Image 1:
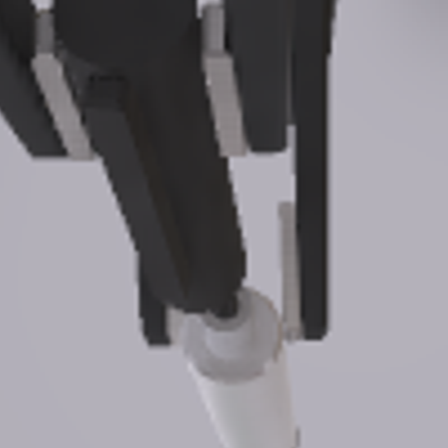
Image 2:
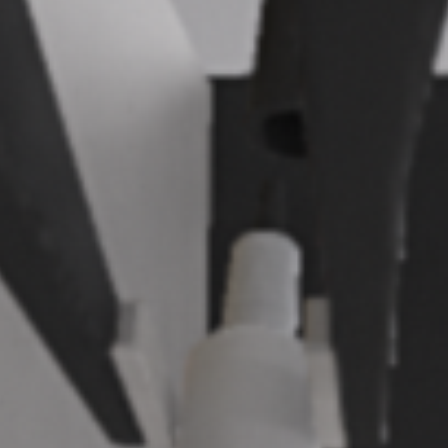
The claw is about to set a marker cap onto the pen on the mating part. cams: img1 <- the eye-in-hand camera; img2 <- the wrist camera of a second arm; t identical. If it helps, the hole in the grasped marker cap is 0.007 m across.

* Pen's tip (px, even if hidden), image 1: (219, 285)
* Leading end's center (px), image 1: (197, 266)
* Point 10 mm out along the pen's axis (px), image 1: (211, 255)
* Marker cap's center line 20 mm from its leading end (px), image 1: (172, 181)
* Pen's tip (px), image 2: (272, 185)
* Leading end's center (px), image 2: (295, 135)
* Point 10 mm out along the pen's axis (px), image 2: (280, 106)
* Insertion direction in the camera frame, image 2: [-0.01, 0.88, -0.48]
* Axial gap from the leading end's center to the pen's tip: 6.1 mm
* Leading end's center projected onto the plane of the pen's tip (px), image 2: (290, 184)
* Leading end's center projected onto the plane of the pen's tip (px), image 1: (202, 284)
